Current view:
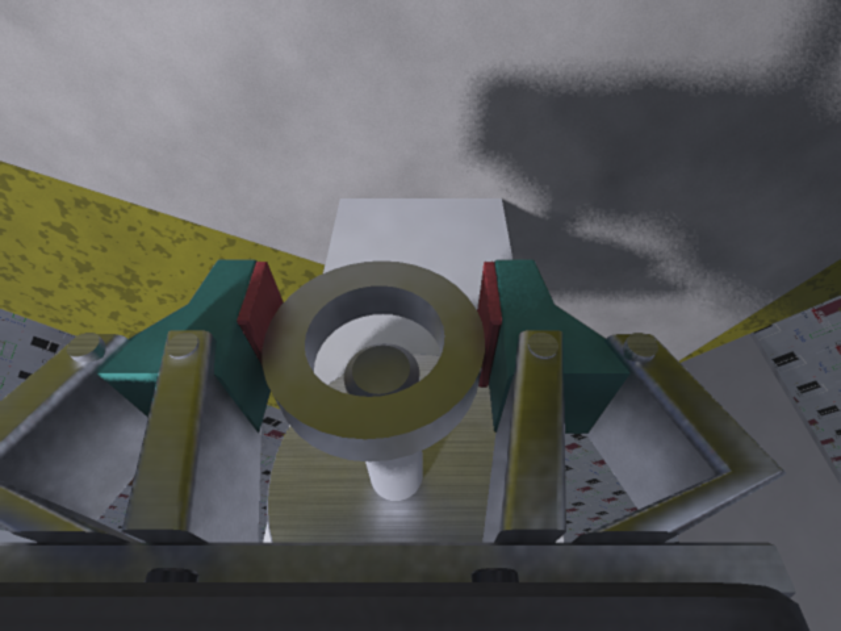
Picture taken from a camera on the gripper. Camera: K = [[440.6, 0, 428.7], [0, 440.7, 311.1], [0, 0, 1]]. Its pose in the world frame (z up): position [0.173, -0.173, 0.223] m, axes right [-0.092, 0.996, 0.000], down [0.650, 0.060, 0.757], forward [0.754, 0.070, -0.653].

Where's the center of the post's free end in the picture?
(381, 368)

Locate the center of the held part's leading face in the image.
(378, 363)

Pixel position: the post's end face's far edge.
(377, 345)

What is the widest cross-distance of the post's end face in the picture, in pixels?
58 px

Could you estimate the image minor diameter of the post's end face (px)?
48 px

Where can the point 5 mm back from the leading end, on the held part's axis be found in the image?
(376, 348)

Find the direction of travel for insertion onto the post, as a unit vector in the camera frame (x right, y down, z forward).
[0.00, 0.65, 0.76]

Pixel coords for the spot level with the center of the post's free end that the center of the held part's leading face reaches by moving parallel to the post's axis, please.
(380, 373)

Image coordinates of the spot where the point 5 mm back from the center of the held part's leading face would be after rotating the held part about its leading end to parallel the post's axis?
(376, 348)

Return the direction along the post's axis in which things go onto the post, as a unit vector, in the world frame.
[1.00, 0.09, 0.00]

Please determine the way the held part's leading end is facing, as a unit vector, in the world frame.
[1.00, 0.08, 0.00]

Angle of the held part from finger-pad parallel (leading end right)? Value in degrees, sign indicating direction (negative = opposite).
-1

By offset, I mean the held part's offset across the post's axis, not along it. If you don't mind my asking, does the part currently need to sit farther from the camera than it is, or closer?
farther

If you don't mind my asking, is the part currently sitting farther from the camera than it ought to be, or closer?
closer
